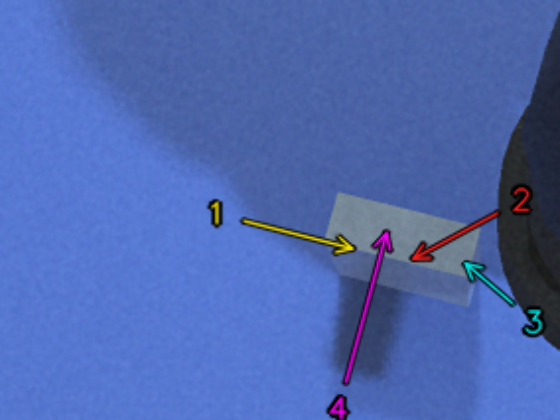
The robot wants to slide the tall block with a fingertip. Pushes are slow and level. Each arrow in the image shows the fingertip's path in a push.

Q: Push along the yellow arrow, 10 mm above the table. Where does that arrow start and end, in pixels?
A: From [243, 220] to [352, 248]

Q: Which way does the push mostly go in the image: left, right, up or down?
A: right

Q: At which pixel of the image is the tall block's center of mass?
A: [406, 252]

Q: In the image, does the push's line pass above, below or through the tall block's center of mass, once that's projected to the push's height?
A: Through it

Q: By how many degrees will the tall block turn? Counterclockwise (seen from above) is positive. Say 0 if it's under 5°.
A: 0
